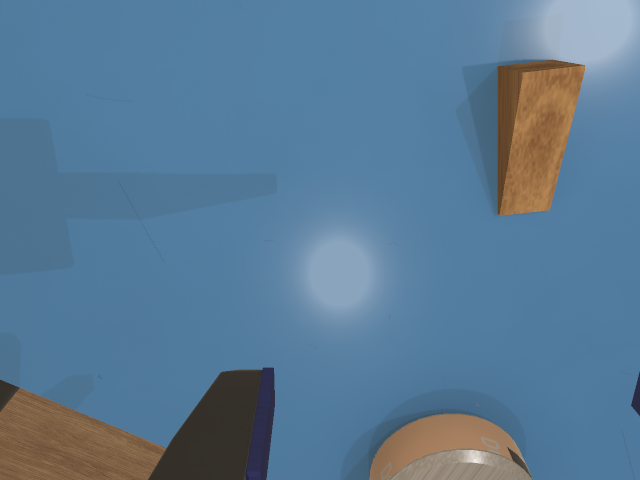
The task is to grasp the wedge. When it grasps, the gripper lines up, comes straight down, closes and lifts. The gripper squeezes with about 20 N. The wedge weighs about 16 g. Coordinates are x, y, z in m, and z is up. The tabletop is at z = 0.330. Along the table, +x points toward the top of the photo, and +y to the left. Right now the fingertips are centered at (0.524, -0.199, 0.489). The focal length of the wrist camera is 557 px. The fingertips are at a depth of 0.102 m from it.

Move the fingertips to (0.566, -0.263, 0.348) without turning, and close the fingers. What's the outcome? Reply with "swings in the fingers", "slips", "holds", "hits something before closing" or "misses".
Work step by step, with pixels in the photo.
Open fingertips: (462, 73) and (630, 73)
Their height above the table: 0.018 m
Way in: clear.
The fingers overlap it by 0.013 m from their tips.
Width at the pads: 0.022 m
Once gripped, the pads press on it head-on.
Weight: about 16 g
Center of mass: (532, 124), 0.022 m horizontally from the middle of where it's gripped
The pads can hold that.
Answer: holds

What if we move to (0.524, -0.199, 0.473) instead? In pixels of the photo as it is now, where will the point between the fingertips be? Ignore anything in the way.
(437, 340)

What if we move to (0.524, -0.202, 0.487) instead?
(468, 379)
